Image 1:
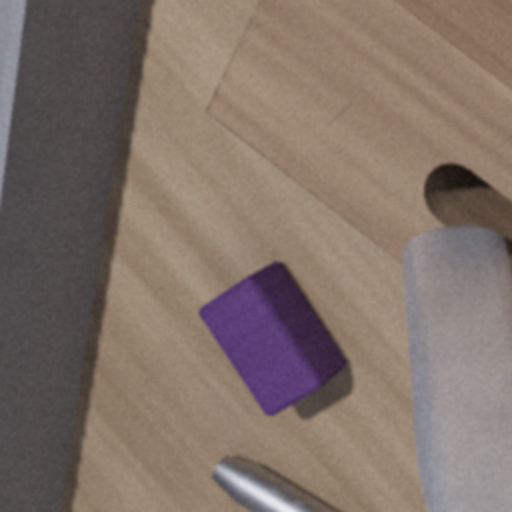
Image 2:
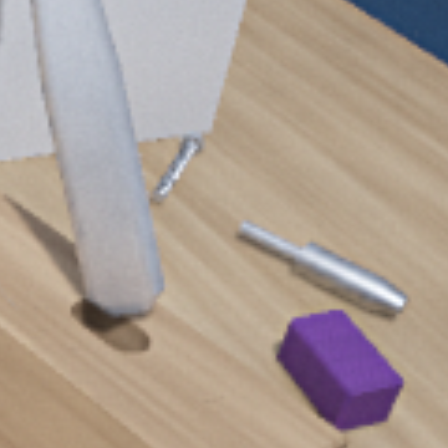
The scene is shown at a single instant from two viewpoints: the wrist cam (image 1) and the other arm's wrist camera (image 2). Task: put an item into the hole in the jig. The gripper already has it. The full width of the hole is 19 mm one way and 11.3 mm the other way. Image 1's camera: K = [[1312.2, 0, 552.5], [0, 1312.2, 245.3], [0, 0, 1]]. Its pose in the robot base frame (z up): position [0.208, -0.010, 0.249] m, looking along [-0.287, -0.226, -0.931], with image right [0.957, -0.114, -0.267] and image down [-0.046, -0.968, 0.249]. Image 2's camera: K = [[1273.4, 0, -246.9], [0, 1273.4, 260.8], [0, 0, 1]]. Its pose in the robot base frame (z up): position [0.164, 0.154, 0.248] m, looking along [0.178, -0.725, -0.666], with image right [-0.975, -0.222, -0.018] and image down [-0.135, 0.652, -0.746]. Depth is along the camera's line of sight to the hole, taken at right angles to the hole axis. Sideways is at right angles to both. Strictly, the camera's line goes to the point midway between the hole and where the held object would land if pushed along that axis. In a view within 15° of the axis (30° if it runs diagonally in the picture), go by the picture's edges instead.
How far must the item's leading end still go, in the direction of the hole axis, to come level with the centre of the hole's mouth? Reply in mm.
3 mm
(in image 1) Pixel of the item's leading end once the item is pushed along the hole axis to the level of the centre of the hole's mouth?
(459, 234)
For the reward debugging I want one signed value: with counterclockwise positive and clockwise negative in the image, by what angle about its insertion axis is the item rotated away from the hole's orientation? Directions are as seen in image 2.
32°
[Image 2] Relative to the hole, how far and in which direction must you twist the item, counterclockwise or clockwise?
Twist it 32° clockwise.
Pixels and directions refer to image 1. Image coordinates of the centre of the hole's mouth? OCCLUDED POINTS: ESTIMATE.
(474, 211)
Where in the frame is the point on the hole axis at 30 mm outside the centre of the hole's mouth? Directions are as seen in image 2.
(152, 209)
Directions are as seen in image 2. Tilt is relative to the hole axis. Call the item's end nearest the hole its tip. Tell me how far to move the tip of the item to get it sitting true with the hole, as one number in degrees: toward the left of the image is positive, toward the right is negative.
28°
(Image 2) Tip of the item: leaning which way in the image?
Right
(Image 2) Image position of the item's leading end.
(129, 309)
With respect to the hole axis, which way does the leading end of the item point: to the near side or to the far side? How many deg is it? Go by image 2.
Near side, 10°
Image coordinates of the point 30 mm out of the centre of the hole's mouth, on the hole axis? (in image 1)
(387, 284)
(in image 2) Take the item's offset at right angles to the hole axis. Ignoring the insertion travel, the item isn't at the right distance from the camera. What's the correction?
Bring it closer to the camera.
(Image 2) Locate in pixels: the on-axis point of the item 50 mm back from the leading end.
(82, 83)
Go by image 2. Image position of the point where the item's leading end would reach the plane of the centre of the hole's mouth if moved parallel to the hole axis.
(126, 318)
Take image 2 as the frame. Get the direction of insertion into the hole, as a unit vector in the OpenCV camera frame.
[-0.11, 0.80, 0.59]
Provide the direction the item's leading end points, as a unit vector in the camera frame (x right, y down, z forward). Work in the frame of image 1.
[-0.14, -0.55, 0.83]
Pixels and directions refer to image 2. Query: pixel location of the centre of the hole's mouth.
(110, 325)
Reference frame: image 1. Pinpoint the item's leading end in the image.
(452, 240)
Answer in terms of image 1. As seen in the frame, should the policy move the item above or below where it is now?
Above
